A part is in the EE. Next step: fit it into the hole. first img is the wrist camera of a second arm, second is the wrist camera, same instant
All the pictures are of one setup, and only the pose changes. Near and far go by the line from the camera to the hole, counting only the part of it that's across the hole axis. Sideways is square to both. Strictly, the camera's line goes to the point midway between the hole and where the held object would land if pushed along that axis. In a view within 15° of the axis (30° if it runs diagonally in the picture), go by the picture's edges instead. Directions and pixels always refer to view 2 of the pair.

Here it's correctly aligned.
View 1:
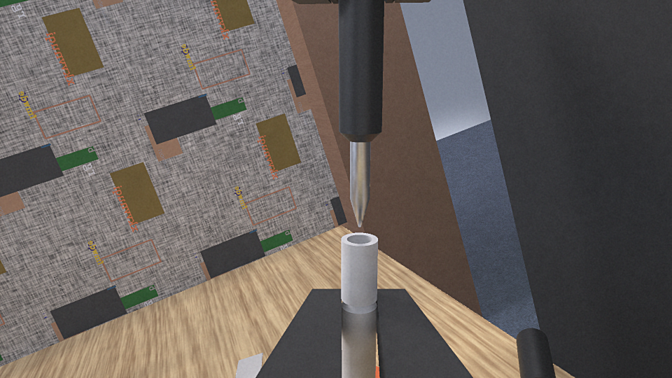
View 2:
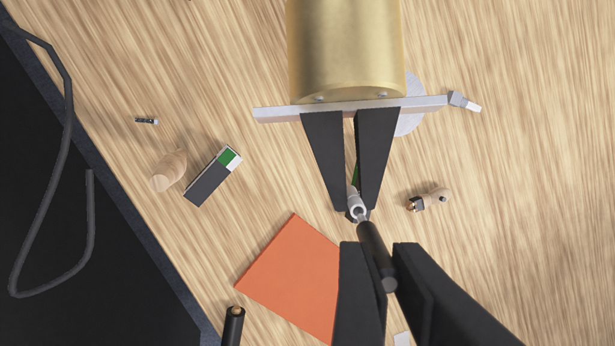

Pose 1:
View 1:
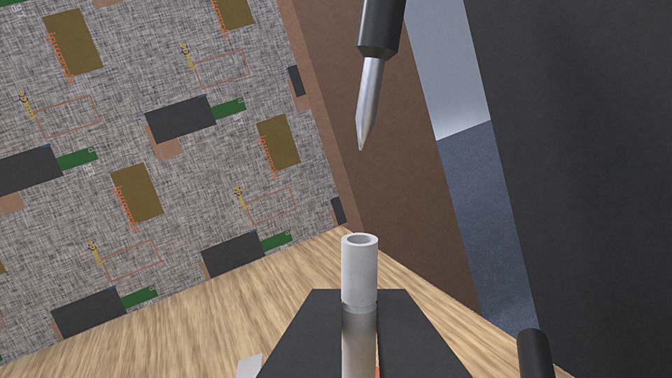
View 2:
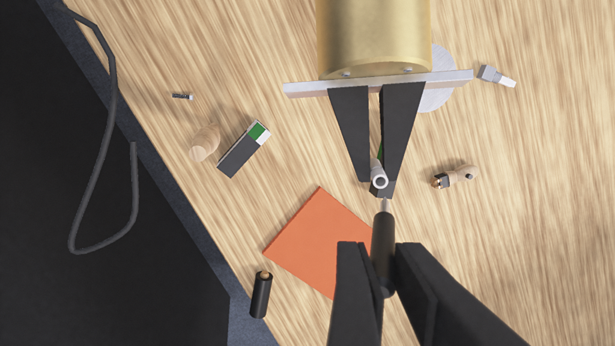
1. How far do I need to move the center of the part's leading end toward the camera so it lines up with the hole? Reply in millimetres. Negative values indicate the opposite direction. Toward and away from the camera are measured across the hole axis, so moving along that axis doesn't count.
+1

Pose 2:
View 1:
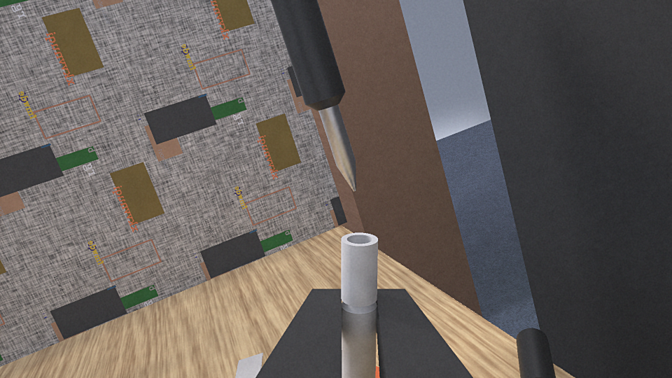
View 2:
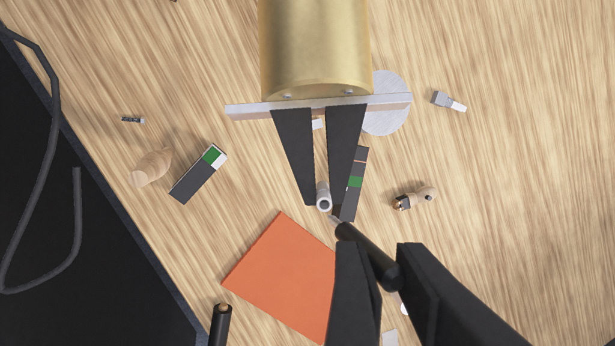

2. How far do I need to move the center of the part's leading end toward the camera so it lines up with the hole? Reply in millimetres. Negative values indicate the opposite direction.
+2

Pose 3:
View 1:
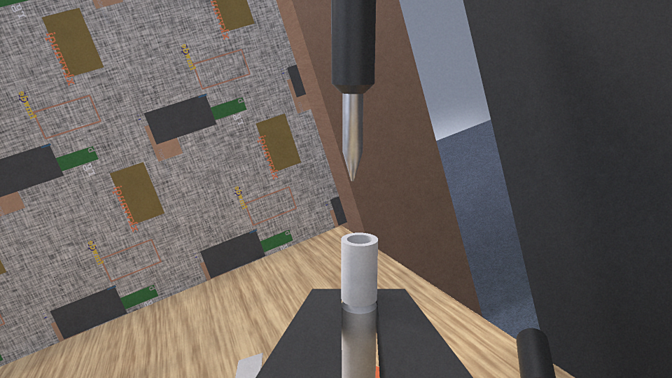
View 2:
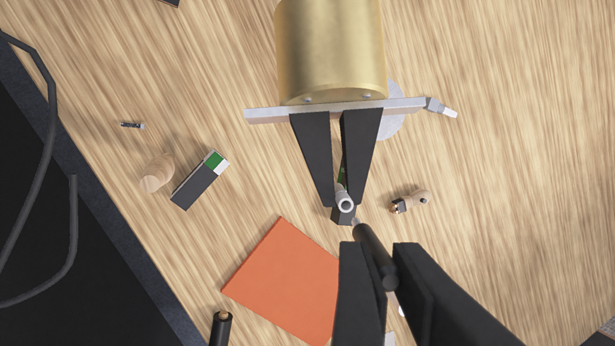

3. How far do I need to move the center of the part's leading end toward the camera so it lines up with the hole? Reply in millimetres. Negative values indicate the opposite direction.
+3

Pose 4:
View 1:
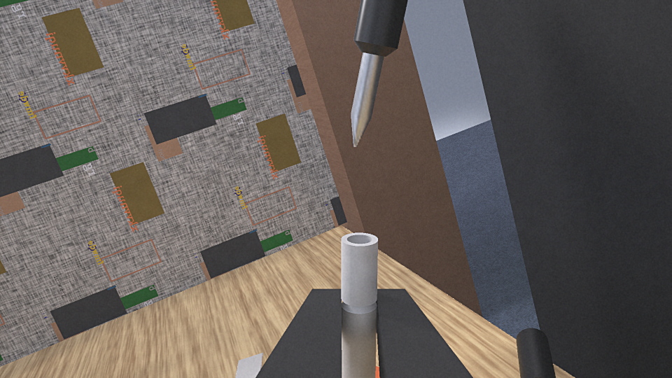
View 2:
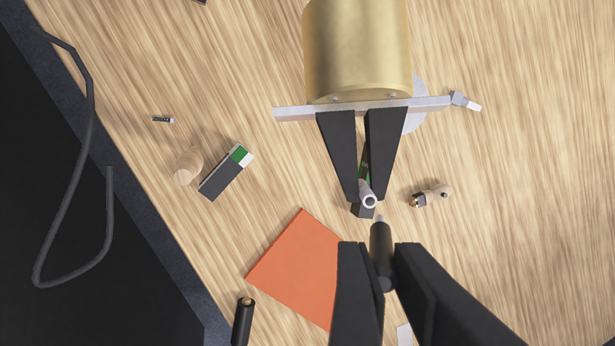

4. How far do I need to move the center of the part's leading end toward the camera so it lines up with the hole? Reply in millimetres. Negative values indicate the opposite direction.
+1
